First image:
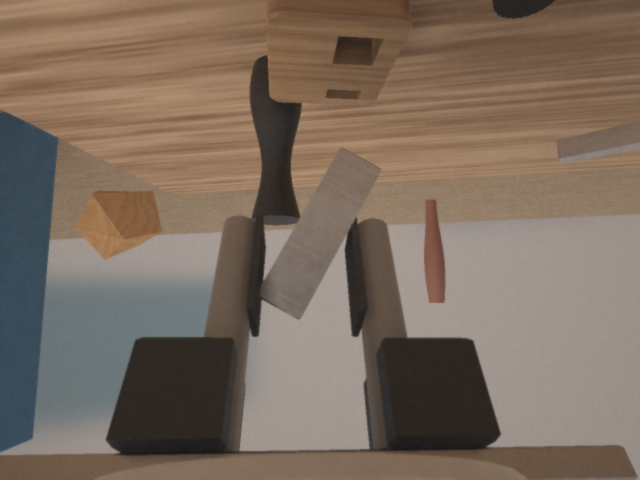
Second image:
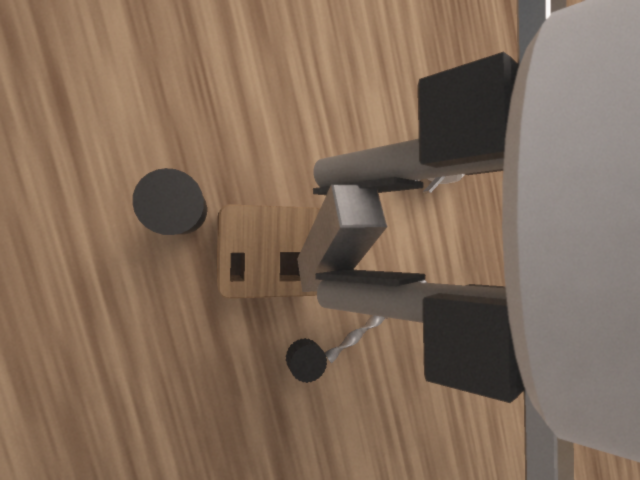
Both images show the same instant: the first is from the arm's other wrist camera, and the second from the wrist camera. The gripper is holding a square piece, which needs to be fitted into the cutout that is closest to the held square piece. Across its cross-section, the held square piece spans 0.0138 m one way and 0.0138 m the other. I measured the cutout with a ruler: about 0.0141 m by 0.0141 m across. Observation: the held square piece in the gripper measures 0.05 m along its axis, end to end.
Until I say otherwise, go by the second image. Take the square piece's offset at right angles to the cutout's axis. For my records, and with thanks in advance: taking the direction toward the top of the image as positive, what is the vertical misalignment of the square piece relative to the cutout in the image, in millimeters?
+0.9 mm
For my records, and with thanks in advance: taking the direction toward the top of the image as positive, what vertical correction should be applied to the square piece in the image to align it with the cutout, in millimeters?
-0.9 mm
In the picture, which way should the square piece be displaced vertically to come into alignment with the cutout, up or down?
Down
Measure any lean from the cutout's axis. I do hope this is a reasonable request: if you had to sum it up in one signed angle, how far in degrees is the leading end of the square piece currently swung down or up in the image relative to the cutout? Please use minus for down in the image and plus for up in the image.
-29.8°
